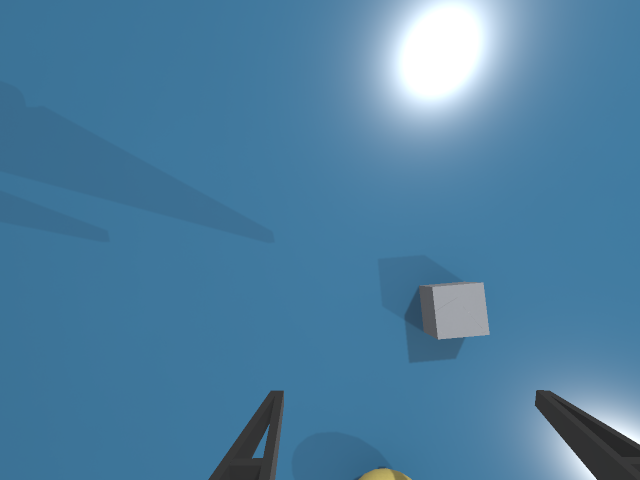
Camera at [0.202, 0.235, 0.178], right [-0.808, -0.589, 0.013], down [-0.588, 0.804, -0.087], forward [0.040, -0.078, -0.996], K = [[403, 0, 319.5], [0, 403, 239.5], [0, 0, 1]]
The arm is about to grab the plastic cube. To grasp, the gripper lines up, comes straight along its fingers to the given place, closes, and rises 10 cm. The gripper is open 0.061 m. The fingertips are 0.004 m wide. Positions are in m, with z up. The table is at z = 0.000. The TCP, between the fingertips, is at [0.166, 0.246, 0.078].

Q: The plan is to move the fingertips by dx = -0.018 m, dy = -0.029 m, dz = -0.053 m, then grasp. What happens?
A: The fingers miss it, and close on air.

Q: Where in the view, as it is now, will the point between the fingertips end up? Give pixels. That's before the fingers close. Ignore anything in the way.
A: [459, 319]

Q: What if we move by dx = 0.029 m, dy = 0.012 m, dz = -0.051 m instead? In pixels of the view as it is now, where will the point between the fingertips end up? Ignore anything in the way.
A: [295, 334]

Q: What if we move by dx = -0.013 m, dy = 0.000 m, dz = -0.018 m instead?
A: [433, 406]

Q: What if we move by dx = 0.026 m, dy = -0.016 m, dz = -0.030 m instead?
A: [349, 279]

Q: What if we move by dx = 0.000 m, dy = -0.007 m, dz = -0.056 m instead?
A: [385, 338]
